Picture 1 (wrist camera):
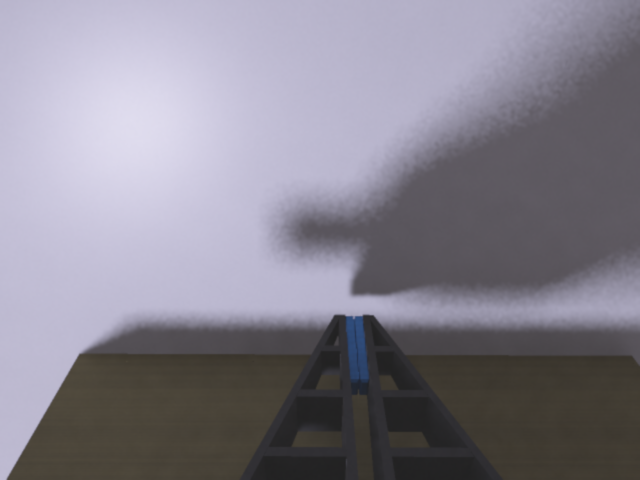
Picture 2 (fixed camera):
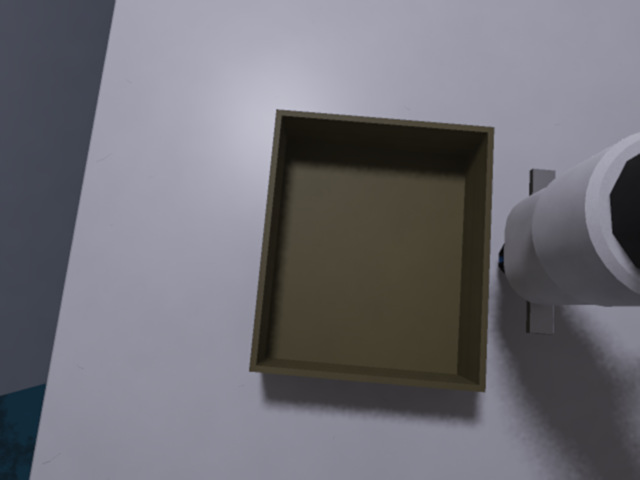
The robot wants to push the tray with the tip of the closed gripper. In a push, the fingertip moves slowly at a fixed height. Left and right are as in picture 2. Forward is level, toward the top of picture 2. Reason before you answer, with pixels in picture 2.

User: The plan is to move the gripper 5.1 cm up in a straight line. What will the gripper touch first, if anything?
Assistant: Path of the gripper's tip: (501, 260) to (534, 251)
Height above the table: 1.0 cm to 6.1 cm
Nothing is in the way.
Answer: Nothing
